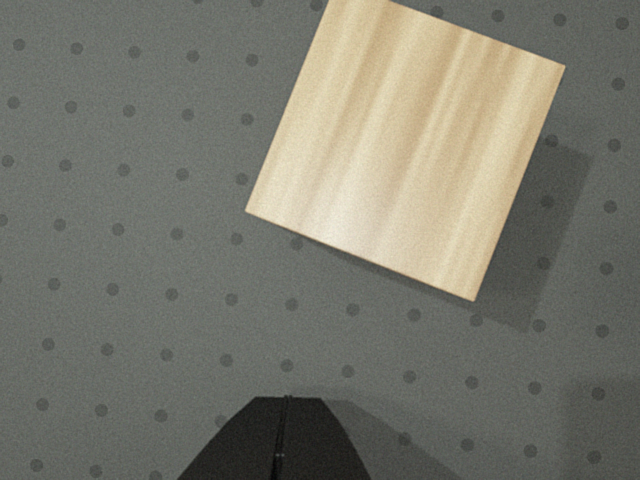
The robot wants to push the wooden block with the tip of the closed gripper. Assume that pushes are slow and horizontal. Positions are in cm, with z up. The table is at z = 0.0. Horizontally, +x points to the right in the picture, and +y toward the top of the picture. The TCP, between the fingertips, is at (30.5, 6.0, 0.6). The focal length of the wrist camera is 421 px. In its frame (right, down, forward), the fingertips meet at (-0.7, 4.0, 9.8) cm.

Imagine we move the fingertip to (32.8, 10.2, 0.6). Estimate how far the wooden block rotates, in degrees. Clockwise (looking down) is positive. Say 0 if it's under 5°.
-16

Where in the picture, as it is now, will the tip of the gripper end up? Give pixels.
(385, 232)

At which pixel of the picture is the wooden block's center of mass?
(392, 158)
